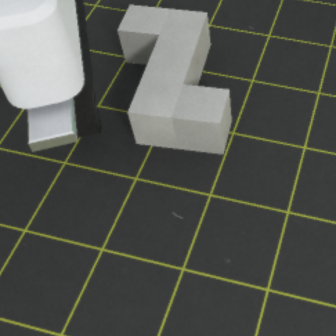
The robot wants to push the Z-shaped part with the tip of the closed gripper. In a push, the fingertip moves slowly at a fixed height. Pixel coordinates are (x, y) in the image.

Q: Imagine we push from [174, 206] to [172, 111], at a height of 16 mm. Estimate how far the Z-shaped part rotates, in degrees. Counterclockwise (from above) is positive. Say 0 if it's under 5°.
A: 0

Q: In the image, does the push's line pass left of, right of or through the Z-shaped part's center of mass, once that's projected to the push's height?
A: Through it

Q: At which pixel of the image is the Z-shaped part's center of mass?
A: [173, 74]
